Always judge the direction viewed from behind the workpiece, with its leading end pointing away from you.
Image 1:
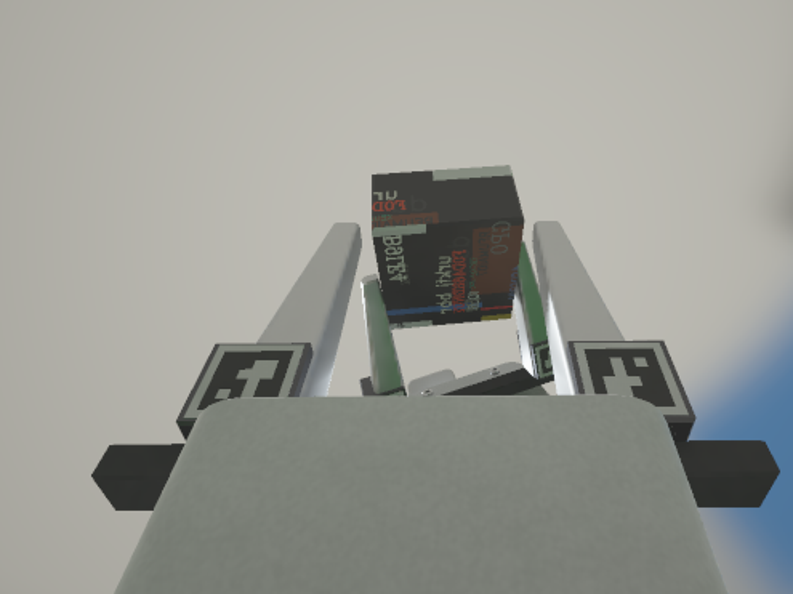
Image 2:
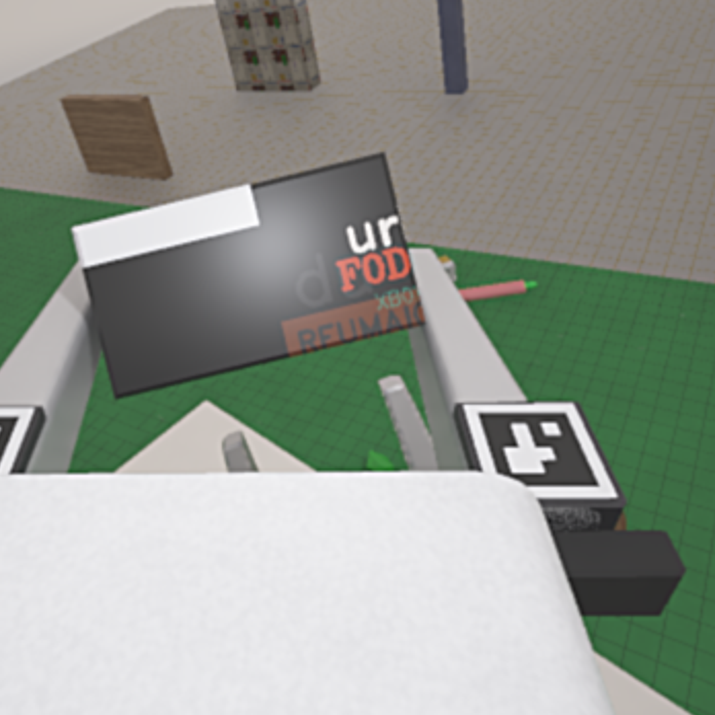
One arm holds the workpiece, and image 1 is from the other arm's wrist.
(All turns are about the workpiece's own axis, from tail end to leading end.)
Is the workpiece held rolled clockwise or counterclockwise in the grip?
Counterclockwise
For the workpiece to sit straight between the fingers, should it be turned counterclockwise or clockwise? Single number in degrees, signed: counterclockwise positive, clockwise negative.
-13
